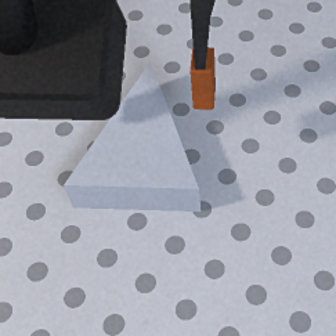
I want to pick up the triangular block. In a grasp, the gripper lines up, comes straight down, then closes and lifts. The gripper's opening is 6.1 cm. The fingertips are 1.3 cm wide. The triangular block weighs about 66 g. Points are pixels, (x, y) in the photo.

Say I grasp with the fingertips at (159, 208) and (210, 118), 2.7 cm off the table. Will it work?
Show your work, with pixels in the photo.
Way in: clear.
Between the pads: nothing. They close 0.3 cm short of it.
Answer: No.
